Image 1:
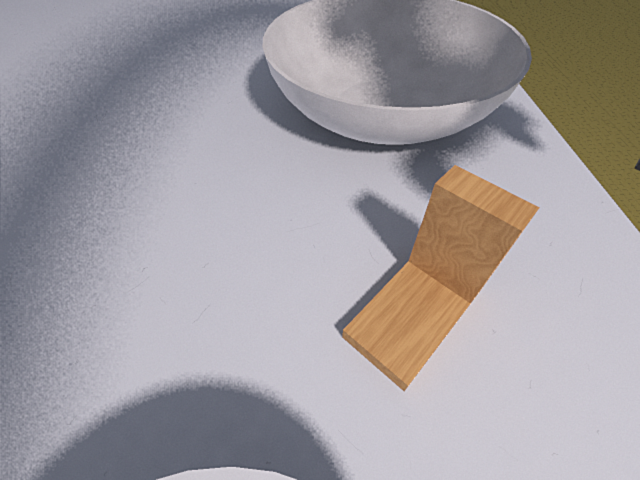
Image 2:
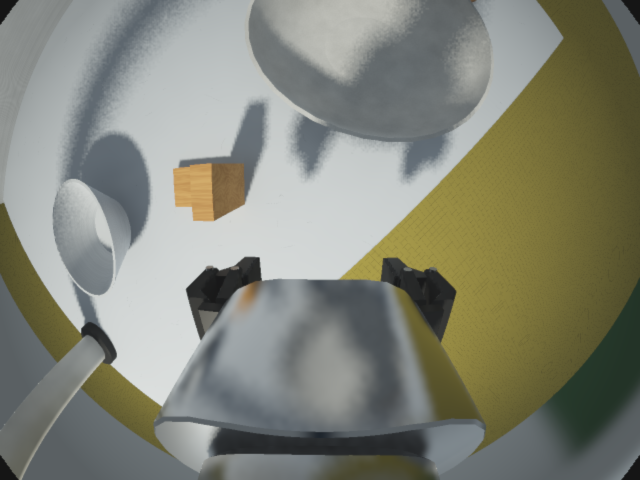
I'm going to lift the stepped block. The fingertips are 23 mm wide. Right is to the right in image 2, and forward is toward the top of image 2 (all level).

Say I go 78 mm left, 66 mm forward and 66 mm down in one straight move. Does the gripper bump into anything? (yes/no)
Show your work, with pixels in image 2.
Path of the gripper's tip: [321, 274] to [231, 168]
Height above the table: 86 mm to 20 mm
After 36 mm, a finger hits the stepped block at [213, 221].
Answer: yes
